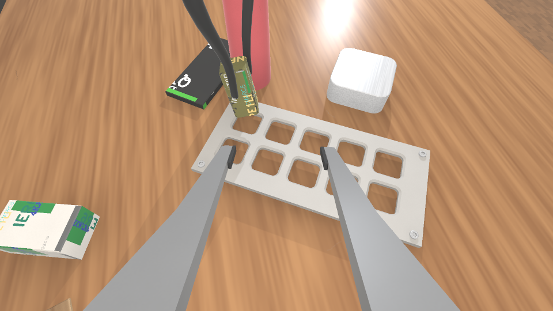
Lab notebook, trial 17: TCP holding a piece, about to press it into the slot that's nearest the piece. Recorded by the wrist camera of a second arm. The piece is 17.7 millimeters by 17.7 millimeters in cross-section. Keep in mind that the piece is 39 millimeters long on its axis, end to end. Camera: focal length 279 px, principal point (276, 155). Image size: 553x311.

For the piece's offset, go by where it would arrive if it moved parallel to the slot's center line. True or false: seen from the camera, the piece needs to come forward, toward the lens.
True

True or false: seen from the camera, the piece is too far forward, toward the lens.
False

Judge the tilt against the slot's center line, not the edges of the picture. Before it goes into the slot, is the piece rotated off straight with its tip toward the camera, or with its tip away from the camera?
It's rotated with its tip toward the camera.

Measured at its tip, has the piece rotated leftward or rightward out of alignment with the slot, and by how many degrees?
Rightward, 8°

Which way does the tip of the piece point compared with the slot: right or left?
Right

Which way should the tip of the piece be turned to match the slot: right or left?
Left

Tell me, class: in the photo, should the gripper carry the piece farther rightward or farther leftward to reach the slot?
It should carry it farther leftward.

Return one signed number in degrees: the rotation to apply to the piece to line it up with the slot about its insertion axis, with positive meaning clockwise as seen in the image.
25

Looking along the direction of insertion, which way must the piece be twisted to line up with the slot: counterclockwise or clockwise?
clockwise

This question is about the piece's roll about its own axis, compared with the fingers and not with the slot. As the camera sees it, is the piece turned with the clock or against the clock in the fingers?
against

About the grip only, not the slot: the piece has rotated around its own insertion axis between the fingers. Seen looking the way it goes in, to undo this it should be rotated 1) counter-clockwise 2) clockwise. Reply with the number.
2
